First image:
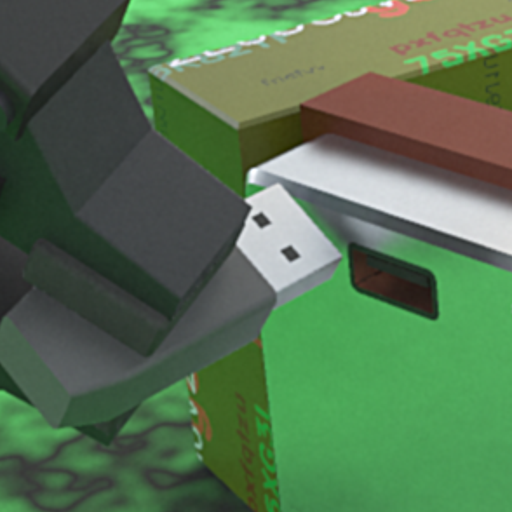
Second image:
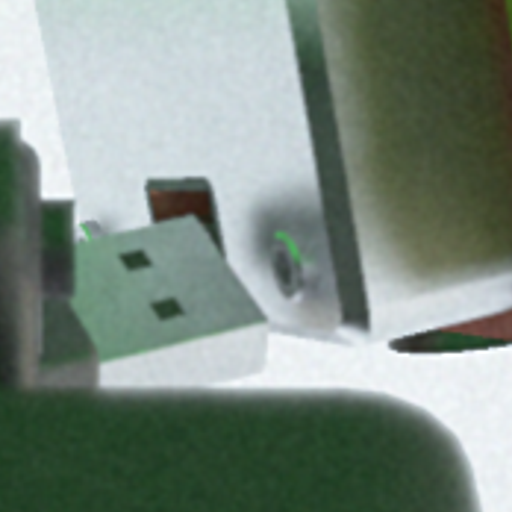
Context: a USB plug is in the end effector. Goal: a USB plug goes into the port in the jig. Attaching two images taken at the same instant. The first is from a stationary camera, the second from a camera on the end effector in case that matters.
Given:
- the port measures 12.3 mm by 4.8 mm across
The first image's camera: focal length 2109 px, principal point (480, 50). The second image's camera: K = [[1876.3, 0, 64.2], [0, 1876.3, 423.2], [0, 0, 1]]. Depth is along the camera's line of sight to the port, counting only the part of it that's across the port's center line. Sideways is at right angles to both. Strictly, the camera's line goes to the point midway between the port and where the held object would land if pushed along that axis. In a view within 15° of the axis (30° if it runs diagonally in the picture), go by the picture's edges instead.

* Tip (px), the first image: (305, 230)
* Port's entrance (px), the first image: (392, 281)
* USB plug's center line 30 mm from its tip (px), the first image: (104, 334)
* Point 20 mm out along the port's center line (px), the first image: (265, 353)
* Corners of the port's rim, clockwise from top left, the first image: (352, 248), (431, 276), (433, 314), (355, 285)
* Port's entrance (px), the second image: (184, 222)
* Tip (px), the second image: (230, 291)
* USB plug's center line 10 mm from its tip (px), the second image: (88, 326)
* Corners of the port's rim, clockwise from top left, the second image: (149, 189), (209, 189), (222, 258), (161, 252)
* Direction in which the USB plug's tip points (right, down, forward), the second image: [0.93, -0.24, 0.26]
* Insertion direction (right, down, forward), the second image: [0.93, -0.24, 0.26]
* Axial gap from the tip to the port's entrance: 2.0 mm
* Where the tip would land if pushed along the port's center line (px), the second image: (257, 284)
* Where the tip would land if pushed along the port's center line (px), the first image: (317, 223)
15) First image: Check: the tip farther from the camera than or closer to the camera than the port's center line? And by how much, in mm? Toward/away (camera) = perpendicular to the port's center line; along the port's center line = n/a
Farther, 7.3 mm
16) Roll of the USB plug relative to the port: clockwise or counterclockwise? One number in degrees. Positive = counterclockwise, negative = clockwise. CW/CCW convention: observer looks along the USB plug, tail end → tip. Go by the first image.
-35
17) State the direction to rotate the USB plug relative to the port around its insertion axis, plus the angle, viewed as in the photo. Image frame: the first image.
counterclockwise, 35°
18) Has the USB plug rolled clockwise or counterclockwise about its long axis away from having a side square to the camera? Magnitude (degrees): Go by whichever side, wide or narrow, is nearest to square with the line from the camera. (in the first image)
Counterclockwise, 22°
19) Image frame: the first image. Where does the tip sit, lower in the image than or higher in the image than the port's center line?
Higher
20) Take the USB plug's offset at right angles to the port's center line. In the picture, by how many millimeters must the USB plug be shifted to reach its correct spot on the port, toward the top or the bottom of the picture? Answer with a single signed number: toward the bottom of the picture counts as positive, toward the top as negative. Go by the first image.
+9.9 mm
